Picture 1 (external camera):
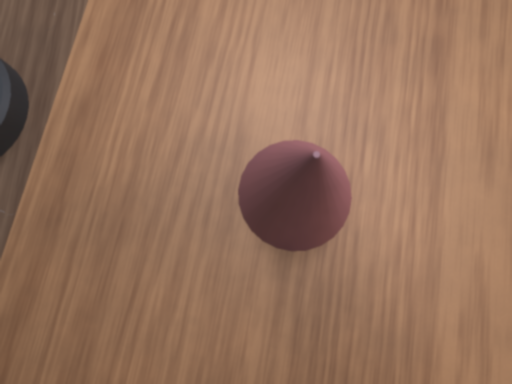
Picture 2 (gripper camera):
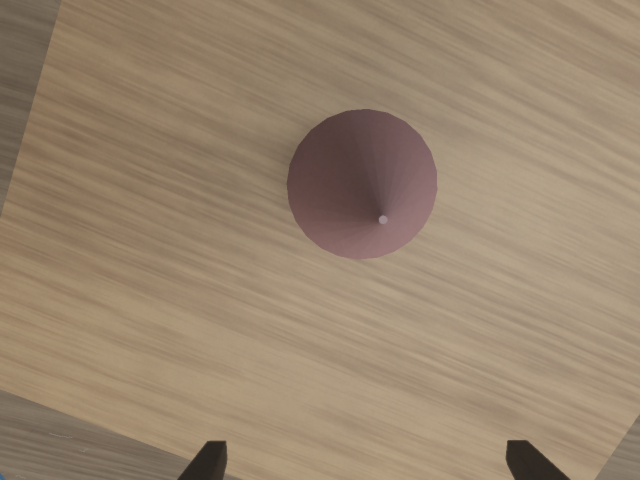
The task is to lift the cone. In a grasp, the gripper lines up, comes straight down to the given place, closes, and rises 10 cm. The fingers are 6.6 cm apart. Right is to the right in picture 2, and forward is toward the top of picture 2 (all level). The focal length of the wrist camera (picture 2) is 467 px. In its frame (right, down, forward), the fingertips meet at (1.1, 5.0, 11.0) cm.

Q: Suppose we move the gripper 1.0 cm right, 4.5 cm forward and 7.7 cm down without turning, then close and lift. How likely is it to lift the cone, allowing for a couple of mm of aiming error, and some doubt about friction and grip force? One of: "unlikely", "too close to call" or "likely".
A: likely
